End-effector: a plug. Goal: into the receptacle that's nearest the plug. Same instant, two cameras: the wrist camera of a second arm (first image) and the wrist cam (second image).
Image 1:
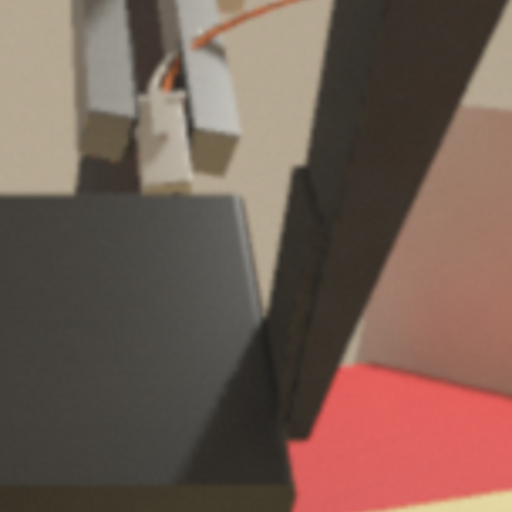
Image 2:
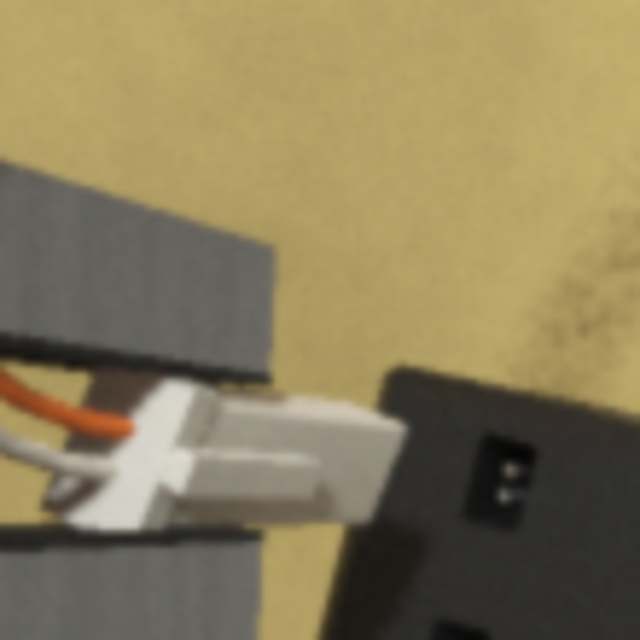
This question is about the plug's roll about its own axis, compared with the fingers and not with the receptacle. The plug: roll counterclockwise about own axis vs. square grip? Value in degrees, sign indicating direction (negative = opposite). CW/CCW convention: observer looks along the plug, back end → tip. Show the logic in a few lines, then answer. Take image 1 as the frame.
Across its tip, its midline runs from (143, 198) to (192, 193)
Square in the fingers, that would run from (143, 192) to (191, 199)
So it's rolled about 19° clockwise
=> -19

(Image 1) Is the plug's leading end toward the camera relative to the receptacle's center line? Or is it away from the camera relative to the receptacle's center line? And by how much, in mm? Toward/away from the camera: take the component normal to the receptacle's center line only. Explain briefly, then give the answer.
Image 1: tip at (167, 195), receptacle at (174, 274)
Image 2: tip at (357, 463), receptacle at (499, 483)
Let g be the gap along the axis, d the offset away from image 1's camera, and s the offset to the right in image 1
s ≈ 0.4 mm
In image 1 it looks 12.6 mm out along the axis: 0.67 g - 0.74 d = 12.6
In image 2 it looks 9.6 mm out along the axis: 0.4 g + 0.85 d - 0.35 s = 9.6
Solving: g = 20.7 mm, d = 1.7 mm
=> Away, 1.7 mm

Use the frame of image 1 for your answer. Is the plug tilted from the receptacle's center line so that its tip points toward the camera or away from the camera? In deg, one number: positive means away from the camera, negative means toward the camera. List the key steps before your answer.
Tip at (167, 195)
20 mm back along its center line: (159, 122)
If it were straight, that would be at (159, 122)
The difference has a component of 0.0 px toward the camera
At about 4.9 px/mm, that's 0.0 / 4.9 = 0.0 mm
Its back end leans asin(0.0 / 20) = 0° that way
=> 0

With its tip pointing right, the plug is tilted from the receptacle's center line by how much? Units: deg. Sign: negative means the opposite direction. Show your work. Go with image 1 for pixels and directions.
Tip at (167, 195)
20 mm back along its center line: (159, 122)
If it were straight, that would be at (159, 122)
The difference has a component of 0.0 px right
At about 5.86 px/mm, that's 0.0 / 5.86 = 0.0 mm
Its back end leans asin(0.0 / 20) = 0° that way
=> 0
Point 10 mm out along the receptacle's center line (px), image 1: (169, 231)
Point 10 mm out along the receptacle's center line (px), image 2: (445, 480)
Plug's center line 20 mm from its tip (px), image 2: (171, 452)
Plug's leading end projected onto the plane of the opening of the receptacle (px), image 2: (484, 470)
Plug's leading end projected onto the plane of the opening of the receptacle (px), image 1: (177, 282)
